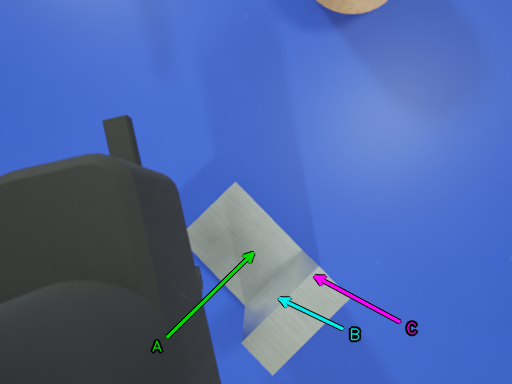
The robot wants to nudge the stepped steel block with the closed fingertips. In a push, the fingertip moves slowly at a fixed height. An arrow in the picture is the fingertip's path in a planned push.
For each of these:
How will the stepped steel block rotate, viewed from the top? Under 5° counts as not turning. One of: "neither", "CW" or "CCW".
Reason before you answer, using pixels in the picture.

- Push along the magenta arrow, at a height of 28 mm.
Center of mass: (271, 278)
Path: (399, 321) to (315, 276)
Looking along the push, its line passes 13 mm right of the center of mass.
Pushing on the right turns it counterclockwise.
Answer: CCW
